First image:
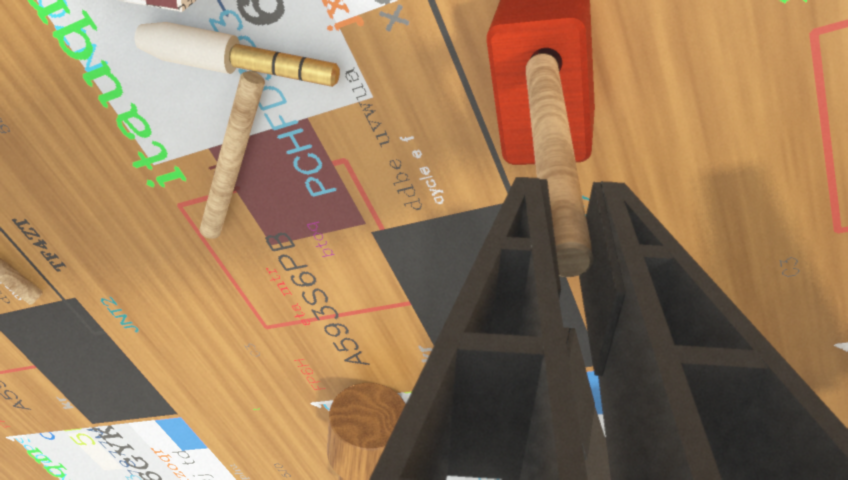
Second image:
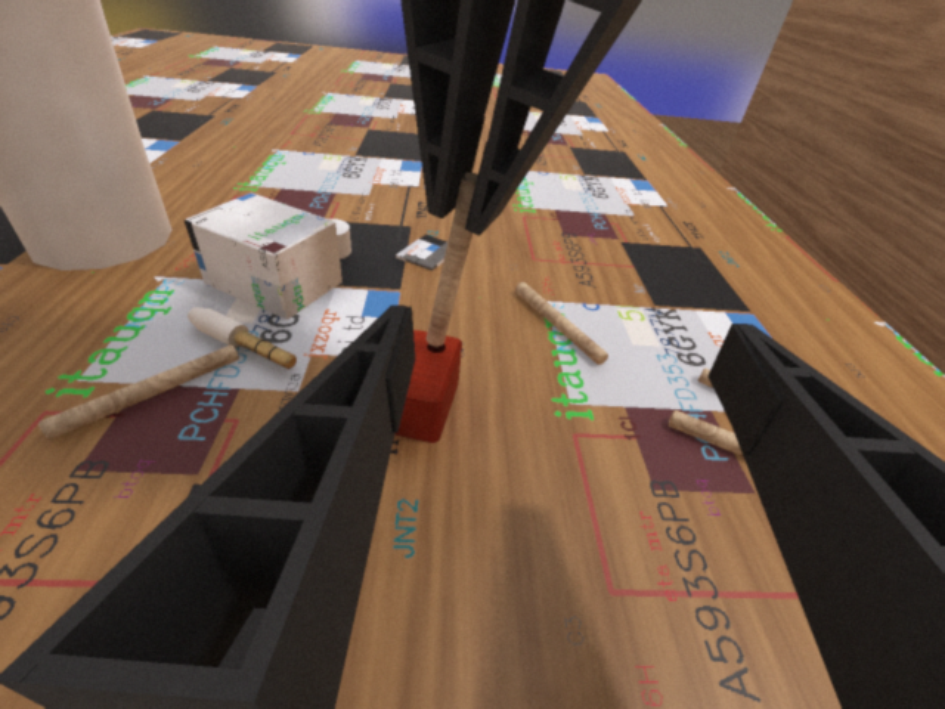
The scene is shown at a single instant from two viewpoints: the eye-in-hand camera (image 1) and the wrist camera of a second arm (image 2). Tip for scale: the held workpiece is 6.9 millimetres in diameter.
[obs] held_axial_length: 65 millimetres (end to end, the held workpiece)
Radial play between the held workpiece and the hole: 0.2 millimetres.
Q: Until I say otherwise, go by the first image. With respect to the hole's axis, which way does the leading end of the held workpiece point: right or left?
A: Left

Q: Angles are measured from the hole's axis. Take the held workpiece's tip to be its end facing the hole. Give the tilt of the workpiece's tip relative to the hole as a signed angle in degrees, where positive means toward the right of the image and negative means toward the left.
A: -8.9°
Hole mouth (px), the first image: (545, 63)
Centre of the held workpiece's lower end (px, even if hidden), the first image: (541, 67)
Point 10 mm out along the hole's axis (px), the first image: (541, 83)
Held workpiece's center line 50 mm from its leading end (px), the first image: (561, 203)
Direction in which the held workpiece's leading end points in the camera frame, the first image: [0.06, -0.63, 0.77]
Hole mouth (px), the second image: (436, 347)
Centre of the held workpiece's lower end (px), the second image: (435, 340)
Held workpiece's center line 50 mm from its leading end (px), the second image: (463, 223)
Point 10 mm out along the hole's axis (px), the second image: (437, 326)
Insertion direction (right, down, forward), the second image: [-0.09, 0.75, 0.65]
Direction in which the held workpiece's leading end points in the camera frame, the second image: [-0.23, 0.69, 0.69]
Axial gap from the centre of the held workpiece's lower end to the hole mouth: 2.7 mm
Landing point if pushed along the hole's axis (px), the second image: (434, 346)
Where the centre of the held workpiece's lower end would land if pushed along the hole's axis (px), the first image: (542, 62)

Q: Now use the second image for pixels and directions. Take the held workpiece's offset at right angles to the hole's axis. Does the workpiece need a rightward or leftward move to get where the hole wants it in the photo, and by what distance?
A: Rightward, 0.6 mm

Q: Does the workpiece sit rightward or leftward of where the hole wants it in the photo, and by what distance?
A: Leftward, 0.6 mm

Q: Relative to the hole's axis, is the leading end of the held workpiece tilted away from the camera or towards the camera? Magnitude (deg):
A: Away, 4.0°

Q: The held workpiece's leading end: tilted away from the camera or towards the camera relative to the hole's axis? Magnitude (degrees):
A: Away, 4.0°
